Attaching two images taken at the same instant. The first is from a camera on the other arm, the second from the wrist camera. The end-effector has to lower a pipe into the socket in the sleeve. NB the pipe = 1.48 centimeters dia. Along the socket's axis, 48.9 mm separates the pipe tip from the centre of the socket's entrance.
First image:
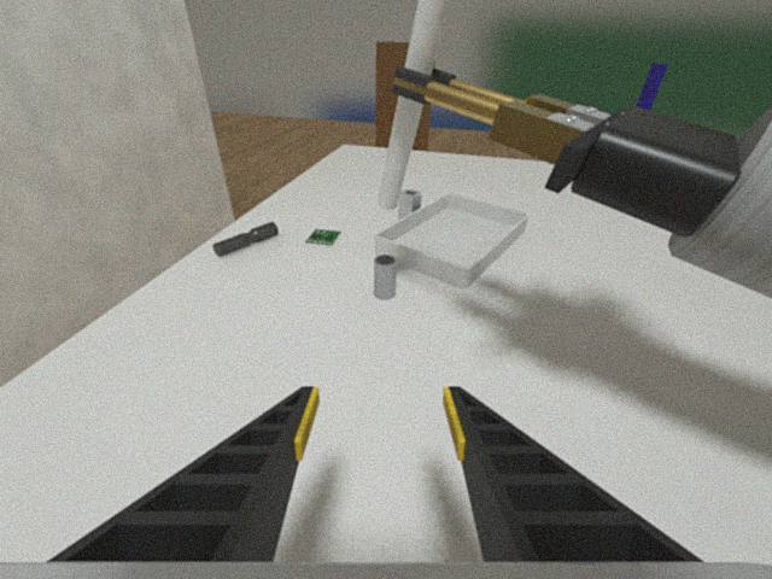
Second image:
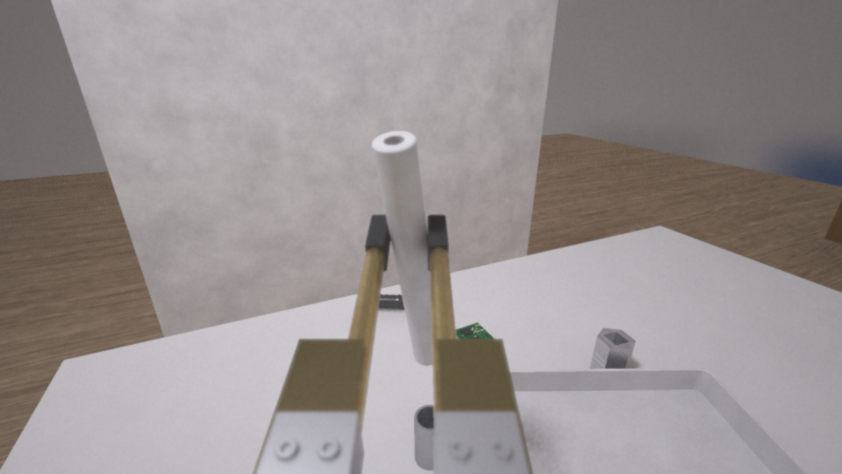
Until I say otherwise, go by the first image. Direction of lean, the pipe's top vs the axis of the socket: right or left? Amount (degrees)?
10° right
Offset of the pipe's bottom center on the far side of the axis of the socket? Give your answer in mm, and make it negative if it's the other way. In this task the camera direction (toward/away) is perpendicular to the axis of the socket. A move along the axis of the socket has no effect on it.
-2.4
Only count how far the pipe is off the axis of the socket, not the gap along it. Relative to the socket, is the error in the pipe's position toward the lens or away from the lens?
Toward the lens
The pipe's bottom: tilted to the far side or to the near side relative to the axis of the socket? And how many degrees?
15° to the far side
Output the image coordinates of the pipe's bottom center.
(387, 203)
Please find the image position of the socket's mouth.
(385, 260)
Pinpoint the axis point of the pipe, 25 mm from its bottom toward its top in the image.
(394, 173)
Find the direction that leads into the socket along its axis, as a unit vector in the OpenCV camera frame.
[-0.02, 0.82, 0.57]
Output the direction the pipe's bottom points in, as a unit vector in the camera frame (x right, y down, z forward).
[-0.19, 0.64, 0.75]
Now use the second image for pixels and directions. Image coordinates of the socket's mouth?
(430, 417)
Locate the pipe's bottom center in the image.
(427, 353)
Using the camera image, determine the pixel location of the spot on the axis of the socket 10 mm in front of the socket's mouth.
(430, 404)
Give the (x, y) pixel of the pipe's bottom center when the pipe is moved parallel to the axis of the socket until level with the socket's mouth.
(427, 419)
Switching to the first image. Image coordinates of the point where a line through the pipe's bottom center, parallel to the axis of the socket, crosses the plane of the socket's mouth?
(385, 261)
